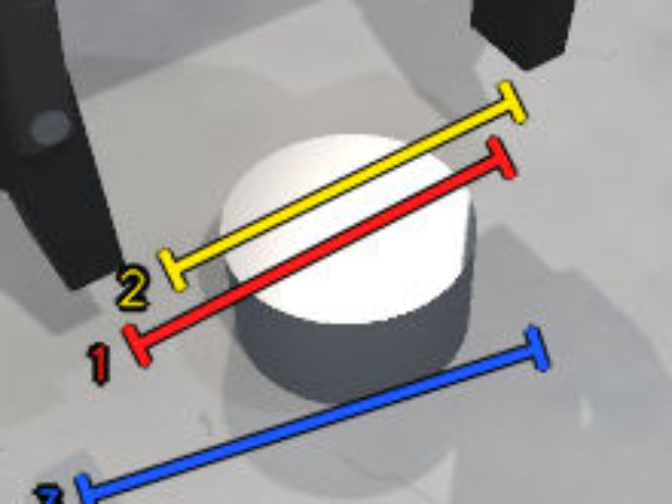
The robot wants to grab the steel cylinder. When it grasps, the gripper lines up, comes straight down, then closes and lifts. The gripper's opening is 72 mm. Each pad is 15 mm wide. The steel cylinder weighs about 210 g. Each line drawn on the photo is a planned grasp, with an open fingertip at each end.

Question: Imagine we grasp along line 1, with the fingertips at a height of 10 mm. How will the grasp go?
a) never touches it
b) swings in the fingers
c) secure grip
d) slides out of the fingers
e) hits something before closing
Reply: c
